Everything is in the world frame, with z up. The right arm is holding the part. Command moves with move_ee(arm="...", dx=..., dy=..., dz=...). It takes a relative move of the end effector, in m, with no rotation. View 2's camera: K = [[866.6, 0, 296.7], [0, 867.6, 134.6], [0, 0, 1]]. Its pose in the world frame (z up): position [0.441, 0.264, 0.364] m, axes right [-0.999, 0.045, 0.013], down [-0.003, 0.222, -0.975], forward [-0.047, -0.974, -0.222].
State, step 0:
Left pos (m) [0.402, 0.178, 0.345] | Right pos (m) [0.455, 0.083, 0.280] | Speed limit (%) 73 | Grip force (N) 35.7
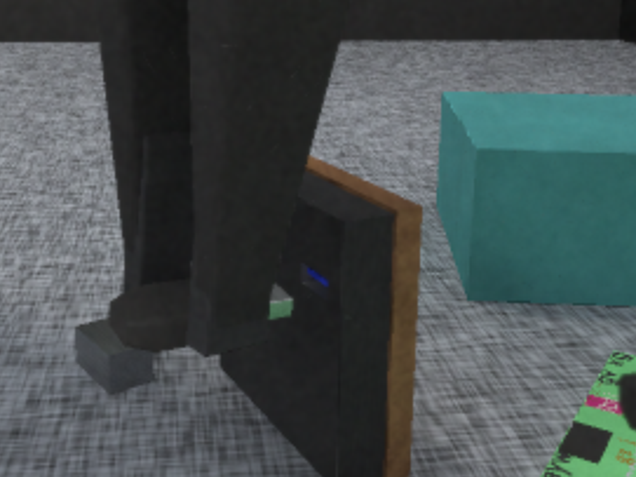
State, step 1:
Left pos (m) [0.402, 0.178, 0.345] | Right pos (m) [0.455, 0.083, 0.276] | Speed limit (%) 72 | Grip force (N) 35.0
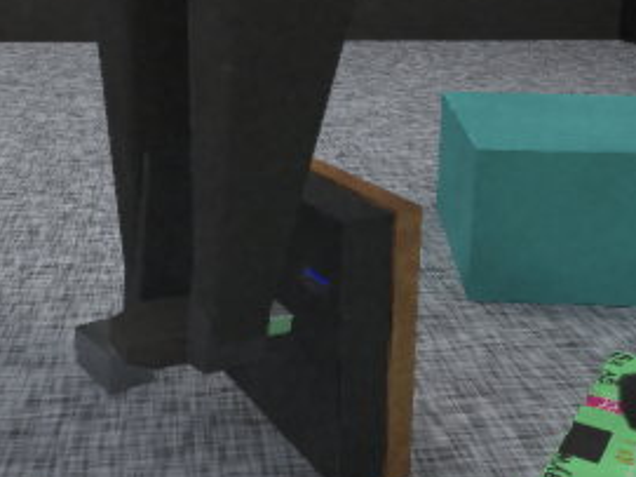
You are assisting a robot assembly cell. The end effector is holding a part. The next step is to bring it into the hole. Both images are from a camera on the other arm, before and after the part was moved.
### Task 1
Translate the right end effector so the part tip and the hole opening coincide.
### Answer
move_ee(arm="right", dx=-0.008, dy=-0.004, dz=0.006)
